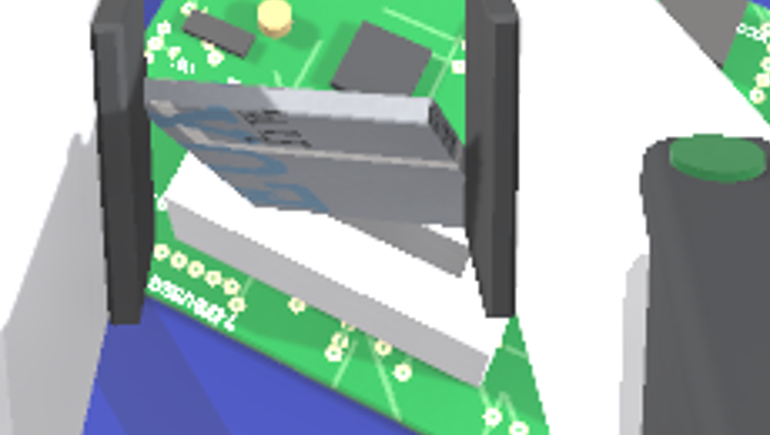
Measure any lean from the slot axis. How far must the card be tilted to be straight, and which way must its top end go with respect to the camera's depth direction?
5 degrees, top end away from the camera
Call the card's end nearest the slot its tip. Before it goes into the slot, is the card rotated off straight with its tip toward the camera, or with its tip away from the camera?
It's rotated with its tip away from the camera.
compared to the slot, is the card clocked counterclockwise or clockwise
counterclockwise
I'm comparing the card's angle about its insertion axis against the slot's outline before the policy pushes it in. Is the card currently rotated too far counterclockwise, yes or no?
Yes.
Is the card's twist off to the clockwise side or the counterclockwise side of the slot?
counterclockwise
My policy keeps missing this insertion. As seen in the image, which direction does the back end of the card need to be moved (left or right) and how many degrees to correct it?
Right, 15 degrees
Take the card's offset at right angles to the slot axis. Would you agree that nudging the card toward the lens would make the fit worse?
Yes
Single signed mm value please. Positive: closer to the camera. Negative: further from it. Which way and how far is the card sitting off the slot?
4.7
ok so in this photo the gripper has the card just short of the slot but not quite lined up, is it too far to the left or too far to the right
too far to the right
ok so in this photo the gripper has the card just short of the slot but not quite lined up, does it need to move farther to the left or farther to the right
farther to the left
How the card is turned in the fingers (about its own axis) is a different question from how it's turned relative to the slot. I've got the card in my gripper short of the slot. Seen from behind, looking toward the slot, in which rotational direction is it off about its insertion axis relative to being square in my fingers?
Clockwise
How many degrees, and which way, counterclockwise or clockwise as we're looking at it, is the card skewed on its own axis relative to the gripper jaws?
11 degrees clockwise
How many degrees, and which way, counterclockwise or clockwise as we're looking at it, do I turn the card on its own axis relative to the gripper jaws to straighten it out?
11 degrees counterclockwise
